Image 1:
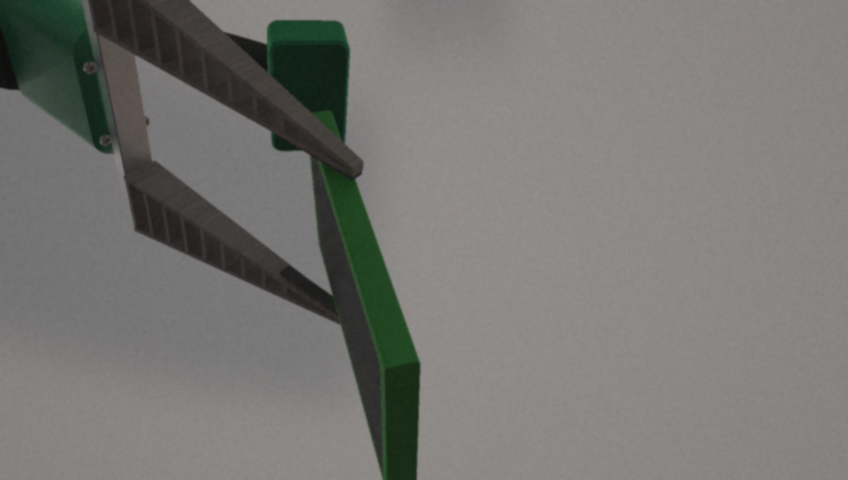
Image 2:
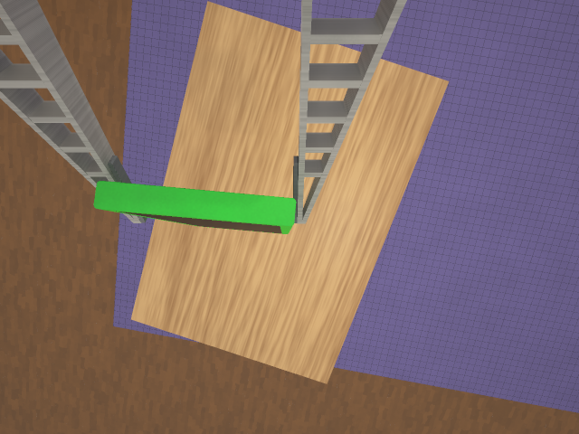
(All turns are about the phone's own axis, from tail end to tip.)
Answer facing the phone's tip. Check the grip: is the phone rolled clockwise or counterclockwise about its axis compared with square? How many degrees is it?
counterclockwise, 5°
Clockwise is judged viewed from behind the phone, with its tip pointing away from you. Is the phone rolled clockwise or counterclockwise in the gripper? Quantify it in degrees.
clockwise, 5°
